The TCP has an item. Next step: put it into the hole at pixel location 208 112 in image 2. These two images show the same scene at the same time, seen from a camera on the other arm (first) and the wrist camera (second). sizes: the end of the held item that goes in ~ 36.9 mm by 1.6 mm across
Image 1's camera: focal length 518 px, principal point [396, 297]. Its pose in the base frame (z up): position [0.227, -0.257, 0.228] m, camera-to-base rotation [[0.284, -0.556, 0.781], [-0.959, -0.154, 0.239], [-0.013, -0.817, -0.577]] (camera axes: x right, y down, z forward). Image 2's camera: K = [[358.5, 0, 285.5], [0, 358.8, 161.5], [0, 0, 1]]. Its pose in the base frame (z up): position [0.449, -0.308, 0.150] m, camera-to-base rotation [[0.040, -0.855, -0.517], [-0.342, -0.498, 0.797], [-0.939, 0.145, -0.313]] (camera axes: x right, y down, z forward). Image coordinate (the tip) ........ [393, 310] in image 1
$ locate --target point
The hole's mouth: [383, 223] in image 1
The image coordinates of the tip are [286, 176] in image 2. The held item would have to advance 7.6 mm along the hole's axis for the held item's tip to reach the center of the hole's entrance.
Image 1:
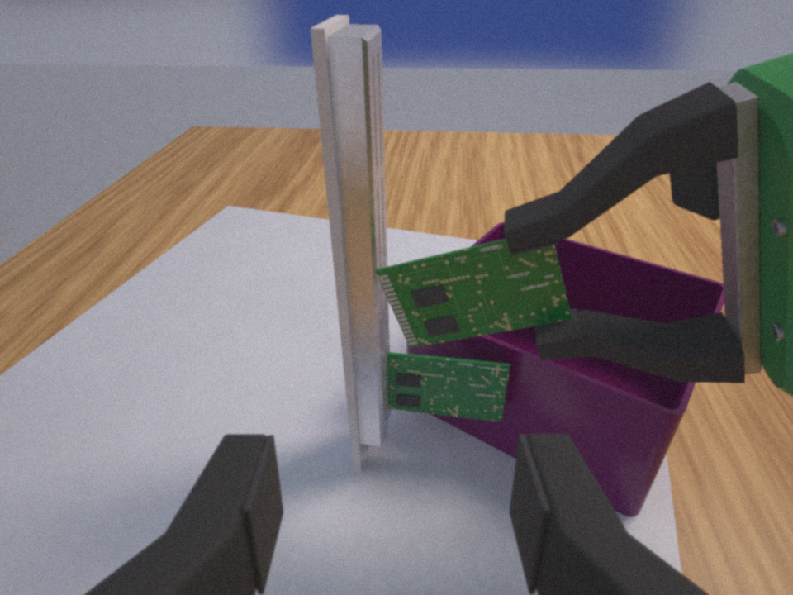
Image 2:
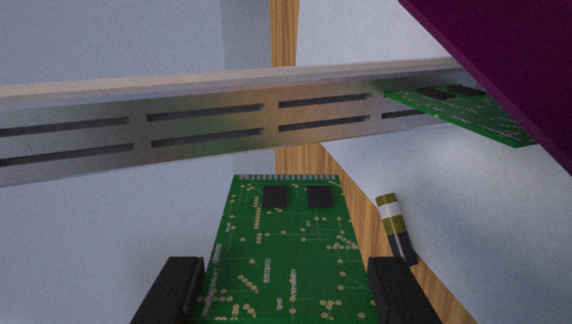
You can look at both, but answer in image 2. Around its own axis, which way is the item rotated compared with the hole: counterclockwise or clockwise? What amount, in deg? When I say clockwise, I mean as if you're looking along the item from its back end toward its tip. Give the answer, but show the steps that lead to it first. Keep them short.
Across its tip, its midline runs from [234, 176] to [337, 176]
Matched to the hole, that would run from [234, 176] to [337, 176]
So it's rolled about 0°
Final answer: 0°

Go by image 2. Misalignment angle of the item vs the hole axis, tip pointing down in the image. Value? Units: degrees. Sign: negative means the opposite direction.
-1

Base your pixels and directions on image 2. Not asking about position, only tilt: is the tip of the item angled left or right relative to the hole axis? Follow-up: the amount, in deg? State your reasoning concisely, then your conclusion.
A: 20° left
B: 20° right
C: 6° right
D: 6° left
Tip at [286, 176]
50 mm back along its center line: [286, 277]
If it were straight, that would be at [358, 265]
The difference has a component of 69.4 px left
At about 4.02 px/mm, that's 69.4 / 4.02 = 17.3 mm
Its back end leans asin(17.3 / 50) = 20° that way, so its tip points right
Final answer: B

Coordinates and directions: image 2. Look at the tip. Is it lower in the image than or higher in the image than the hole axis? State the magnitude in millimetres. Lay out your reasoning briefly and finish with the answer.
Tip at [286, 176], hole at [208, 112]
Gap along the axis ≈ 7.6 mm
Pushed straight in, it lands at [279, 167]
Its miss has a component of 64.0 px down in the image
Scale that way ≈ 2.68 px/mm
Offset = 64.0 / 2.68 = 23.9 mm
Final answer: Lower, 23.9 mm
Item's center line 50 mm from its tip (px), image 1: [525, 283]
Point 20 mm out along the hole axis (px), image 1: [434, 226]
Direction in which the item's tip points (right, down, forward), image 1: [-0.92, 0.20, 0.34]
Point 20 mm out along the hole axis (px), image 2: [219, 131]
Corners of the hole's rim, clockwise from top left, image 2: [146, 114], [264, 103], [264, 110], [147, 122]
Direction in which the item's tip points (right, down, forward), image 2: [0.00, -0.43, 0.90]
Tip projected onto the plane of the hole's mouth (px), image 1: [373, 308]
